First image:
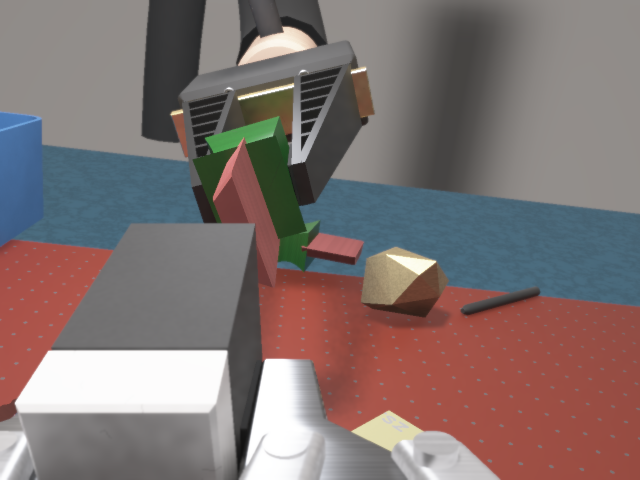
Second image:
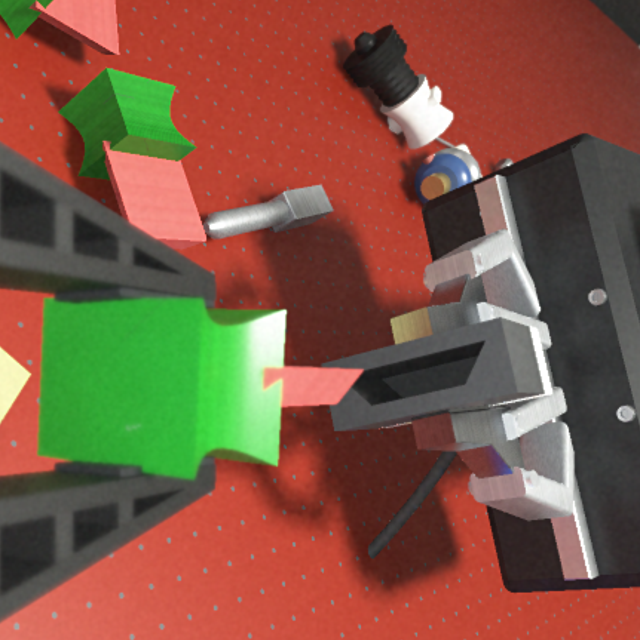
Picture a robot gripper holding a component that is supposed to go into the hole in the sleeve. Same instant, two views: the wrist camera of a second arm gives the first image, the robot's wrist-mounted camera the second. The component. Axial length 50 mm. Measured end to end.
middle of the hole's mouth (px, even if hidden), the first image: (206, 353)
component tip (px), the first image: (241, 237)
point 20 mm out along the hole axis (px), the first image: (224, 288)
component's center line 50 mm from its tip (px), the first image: (257, 171)
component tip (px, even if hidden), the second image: (287, 382)
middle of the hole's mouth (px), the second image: (413, 377)
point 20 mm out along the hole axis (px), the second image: (381, 374)
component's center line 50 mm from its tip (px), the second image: (114, 382)
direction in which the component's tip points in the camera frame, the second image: [0.57, 0.00, 0.82]
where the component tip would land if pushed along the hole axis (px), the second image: (390, 387)
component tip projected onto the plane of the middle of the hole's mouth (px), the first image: (203, 383)
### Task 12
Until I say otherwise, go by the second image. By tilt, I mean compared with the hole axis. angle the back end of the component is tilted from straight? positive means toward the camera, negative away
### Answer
-2°
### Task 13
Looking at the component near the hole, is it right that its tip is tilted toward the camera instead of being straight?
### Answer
Yes
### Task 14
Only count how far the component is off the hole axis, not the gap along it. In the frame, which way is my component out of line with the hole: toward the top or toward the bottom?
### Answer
bottom
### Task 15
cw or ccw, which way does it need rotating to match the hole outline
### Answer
ccw
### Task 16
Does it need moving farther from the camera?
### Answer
No.
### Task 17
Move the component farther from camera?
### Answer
No
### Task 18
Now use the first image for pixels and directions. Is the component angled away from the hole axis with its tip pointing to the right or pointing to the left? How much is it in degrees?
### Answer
0°
